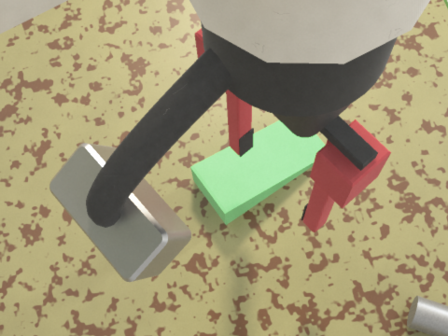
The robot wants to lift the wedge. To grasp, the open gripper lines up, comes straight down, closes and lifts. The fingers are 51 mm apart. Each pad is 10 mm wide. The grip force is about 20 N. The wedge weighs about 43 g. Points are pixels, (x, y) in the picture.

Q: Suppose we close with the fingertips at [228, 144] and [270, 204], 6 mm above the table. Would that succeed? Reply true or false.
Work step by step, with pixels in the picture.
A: Way in: clear.
The fingers overlap it by 12 mm from their tips.
Width at the pads: 38 mm
Once gripped, the pads press on it head-on.
Weight: about 43 g
Center of mass: [248, 171], 0 mm horizontally from the middle of where it's gripped
The pads can hold that.
Answer: true
